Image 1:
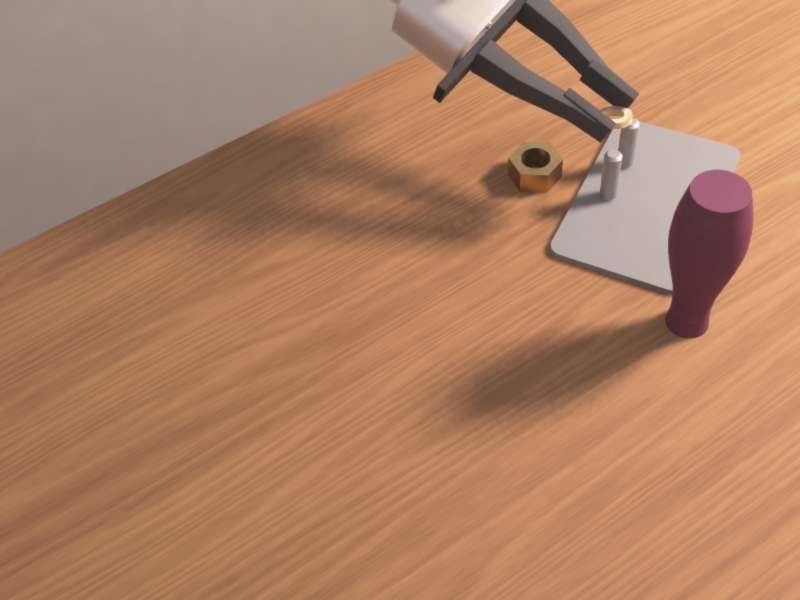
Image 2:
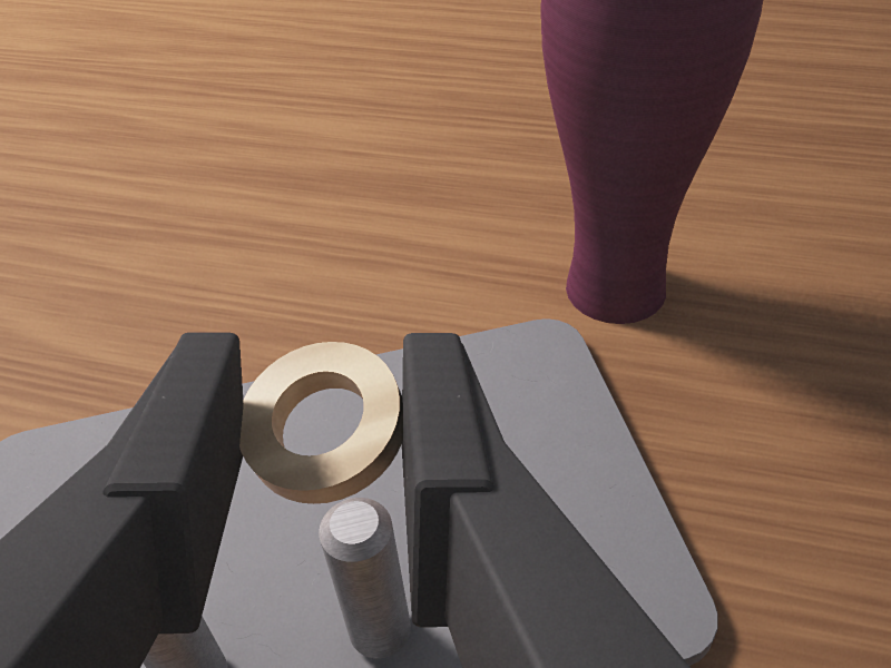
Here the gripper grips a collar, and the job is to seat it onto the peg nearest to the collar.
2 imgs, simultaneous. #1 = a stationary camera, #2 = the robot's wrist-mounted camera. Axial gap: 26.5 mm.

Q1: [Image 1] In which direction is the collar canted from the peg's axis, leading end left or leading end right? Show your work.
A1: Leading end at (614, 120)
10 mm back along its center line: (614, 106)
If it were straight, that would be at (616, 108)
The difference has a component of 1.4 px left
At about 1.67 px/mm, that's 1.4 / 1.67 = 0.8 mm
Its tail end leans asin(0.8 / 10) = 5° that way, so its leading end points right
Answer: right

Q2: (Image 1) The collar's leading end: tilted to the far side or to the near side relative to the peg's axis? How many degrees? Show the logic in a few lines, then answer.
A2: Leading end at (614, 120)
10 mm back along its center line: (614, 106)
If it were straight, that would be at (616, 108)
The difference has a component of 2.0 px to the far side
At about 1.08 px/mm, that's 2.0 / 1.08 = 1.9 mm
Its tail end leans asin(1.9 / 10) = 11° that way, so its leading end points to the near side
Answer: near side, 11°

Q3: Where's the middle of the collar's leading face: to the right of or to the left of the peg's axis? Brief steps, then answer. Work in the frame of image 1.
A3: Leading end at (614, 120), peg at (613, 153)
Gap along the axis ≈ 26.5 mm
Pushed straight on, it lands at (610, 152)
Its miss has a component of 3.3 px left
Scale that way ≈ 1.6 px/mm
Offset = 3.3 / 1.6 = 2.1 mm
Answer: left

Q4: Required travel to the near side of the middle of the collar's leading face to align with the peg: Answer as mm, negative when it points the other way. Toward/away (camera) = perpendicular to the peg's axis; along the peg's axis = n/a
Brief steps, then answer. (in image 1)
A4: Image 1: leading end at (614, 120), peg at (613, 153)
Image 2: leading end at (327, 428), peg at (354, 522)
Let g be the gap along the axis, d the offset away from image 1's camera, and s the offset to the right in image 1
s ≈ -2.1 mm
In image 1 it looks 20.1 mm out along the axis: 0.73 g + 0.68 d = 20.1
In image 2 it looks -0.5 mm across the axis (right is positive): -0.98 d - 0.22 s = -0.5
Solving: g = 26.6 mm, d = 1.0 mm
Answer: 1.0
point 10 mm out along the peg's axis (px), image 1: (615, 142)
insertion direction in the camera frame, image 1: [0.07, 0.63, 0.78]
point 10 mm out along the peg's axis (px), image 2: (345, 485)
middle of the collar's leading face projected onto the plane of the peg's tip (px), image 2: (353, 535)
